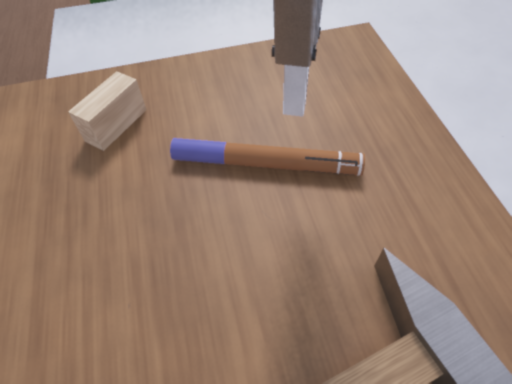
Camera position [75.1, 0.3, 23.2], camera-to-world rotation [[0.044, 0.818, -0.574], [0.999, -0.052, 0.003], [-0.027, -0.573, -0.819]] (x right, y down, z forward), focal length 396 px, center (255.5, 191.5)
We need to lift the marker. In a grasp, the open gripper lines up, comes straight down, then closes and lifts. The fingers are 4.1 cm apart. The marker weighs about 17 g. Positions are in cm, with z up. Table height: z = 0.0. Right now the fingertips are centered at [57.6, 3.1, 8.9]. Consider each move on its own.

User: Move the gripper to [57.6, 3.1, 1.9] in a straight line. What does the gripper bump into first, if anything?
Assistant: Nothing

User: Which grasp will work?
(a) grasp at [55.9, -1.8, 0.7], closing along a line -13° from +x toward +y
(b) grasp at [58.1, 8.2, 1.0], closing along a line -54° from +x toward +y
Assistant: (a)

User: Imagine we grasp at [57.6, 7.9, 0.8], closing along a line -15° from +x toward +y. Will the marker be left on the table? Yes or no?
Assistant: No
